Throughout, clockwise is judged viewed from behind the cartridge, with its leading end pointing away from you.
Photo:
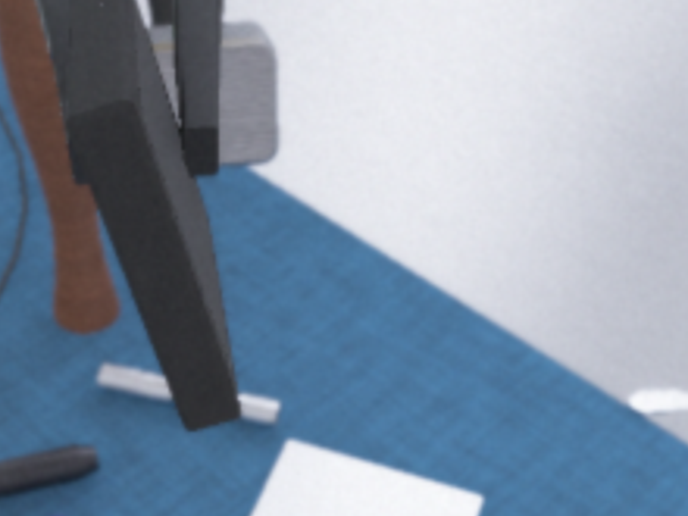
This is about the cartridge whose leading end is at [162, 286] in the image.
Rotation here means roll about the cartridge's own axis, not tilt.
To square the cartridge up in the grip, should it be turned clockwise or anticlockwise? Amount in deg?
Anticlockwise, 14.2°
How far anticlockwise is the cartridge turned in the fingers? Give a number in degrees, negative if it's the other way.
-14.2
